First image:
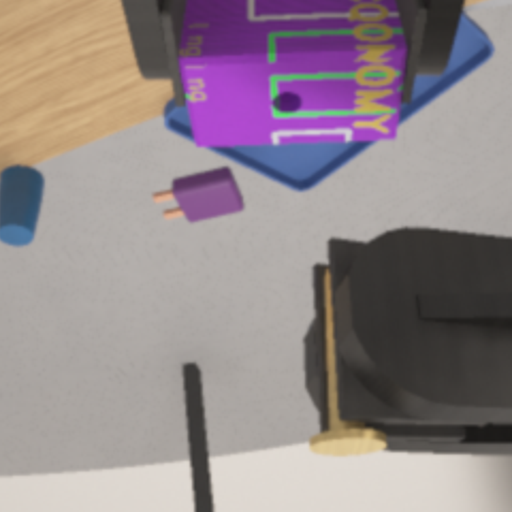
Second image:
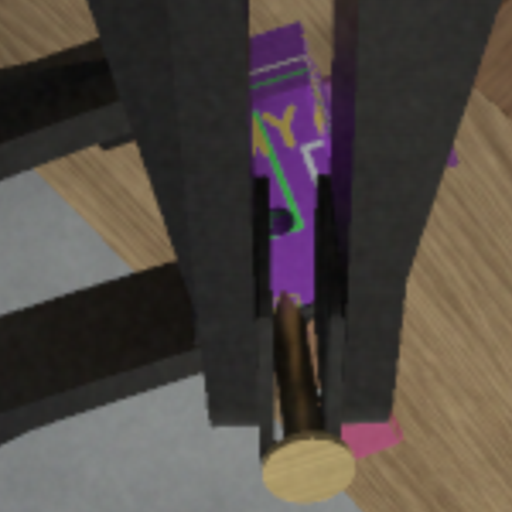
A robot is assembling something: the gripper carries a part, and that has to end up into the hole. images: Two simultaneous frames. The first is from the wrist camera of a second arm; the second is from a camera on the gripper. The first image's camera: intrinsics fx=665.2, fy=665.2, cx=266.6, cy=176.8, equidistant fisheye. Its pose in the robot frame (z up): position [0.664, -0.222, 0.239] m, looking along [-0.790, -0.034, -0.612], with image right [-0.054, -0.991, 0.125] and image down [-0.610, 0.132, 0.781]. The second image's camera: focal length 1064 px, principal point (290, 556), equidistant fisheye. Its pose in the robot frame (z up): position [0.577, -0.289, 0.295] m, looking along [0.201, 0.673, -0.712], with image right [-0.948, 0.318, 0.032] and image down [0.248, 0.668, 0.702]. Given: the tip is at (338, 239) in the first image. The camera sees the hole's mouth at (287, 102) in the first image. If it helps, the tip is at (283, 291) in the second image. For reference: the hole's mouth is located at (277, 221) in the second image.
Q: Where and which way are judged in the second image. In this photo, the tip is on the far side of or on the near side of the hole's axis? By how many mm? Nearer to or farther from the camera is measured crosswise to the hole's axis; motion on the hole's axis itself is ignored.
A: Near side, 6 mm

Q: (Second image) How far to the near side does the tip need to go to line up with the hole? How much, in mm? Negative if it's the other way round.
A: -6

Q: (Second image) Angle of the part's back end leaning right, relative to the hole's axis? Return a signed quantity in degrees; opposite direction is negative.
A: +2

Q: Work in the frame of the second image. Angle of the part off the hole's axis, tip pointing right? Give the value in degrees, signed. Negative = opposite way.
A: -2
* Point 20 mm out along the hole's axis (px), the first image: (290, 213)
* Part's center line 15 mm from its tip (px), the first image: (343, 349)
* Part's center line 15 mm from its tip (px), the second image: (296, 384)
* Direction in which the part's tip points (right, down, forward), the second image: [-0.09, -0.78, 0.62]
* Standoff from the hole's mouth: 23 mm
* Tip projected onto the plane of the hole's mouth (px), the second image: (275, 180)
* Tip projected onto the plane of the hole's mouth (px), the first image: (327, 109)

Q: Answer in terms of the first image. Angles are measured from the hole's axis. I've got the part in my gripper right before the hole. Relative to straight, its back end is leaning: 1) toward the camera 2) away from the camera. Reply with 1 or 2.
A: 2
